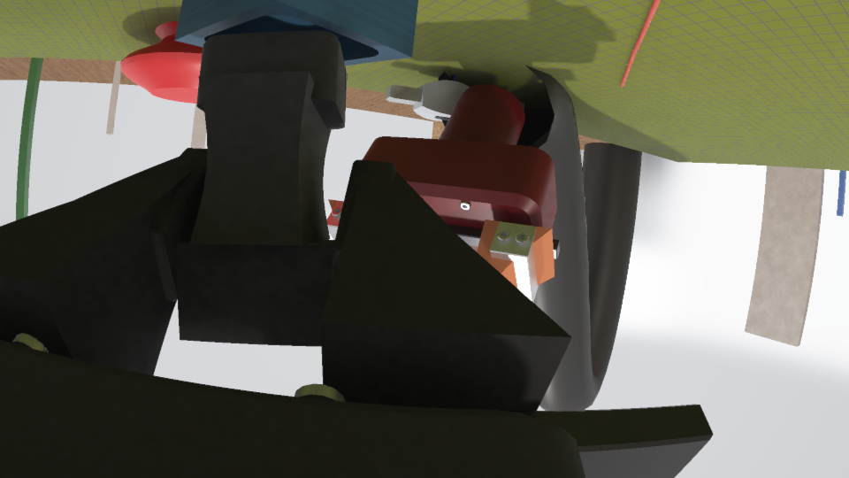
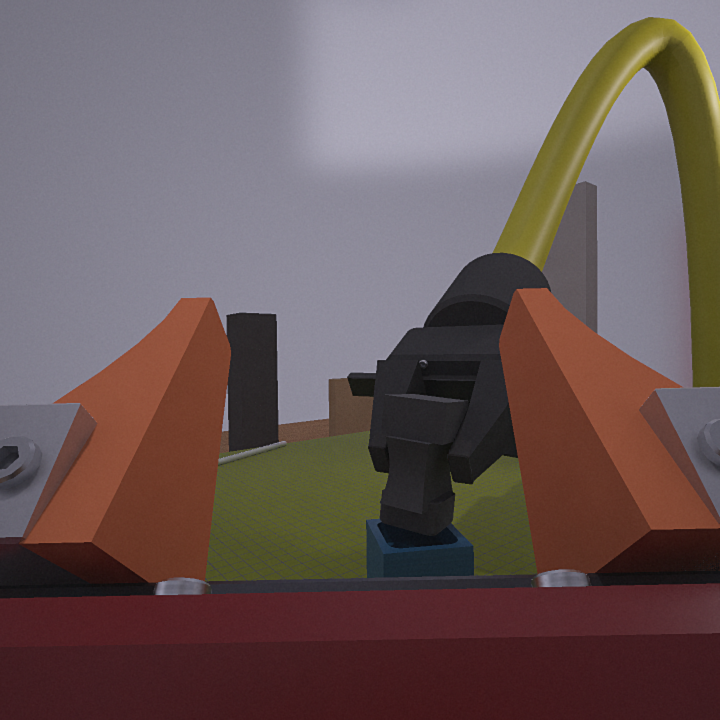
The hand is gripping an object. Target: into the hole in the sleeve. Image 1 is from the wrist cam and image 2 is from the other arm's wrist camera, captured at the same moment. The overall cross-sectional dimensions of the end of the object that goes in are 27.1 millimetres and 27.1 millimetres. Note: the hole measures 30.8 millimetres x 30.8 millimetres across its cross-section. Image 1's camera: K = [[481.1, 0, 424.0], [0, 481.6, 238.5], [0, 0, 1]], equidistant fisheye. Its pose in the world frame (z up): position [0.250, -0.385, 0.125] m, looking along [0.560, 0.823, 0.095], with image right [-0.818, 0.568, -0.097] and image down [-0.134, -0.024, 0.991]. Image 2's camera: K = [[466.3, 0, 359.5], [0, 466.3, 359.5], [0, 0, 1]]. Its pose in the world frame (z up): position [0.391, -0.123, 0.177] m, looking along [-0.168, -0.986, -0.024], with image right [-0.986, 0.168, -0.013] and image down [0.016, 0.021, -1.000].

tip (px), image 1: x=280, y=55
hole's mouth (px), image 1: x=290, y=45
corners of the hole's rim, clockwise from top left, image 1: x=195, y=40, x=278, y=10, x=389, y=54, x=297, y=68
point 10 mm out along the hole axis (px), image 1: x=284, y=89
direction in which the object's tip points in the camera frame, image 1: [0.01, -1.00, -0.02]
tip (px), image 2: x=416, y=521
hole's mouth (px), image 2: x=415, y=531
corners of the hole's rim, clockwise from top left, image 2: x=375, y=521, x=437, y=517, x=462, y=543, x=390, y=549
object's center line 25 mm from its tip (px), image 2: x=421, y=466
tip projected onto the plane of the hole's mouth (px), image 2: x=416, y=528
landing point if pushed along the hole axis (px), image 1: x=282, y=40

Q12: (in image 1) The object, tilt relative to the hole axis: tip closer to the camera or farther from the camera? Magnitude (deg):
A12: 5° farther

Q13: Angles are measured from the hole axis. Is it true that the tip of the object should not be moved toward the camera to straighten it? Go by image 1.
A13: No

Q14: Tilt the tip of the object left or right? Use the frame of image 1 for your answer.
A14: Right

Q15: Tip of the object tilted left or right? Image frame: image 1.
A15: Left

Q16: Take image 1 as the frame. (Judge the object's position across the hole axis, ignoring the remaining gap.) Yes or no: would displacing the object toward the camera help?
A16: No

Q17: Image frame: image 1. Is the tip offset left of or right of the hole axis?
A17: left

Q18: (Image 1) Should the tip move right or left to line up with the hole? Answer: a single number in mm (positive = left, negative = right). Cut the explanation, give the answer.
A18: -1.7

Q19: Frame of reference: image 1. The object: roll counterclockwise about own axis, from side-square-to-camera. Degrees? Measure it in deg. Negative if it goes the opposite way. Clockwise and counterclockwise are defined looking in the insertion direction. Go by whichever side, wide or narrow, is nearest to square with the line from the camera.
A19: +13
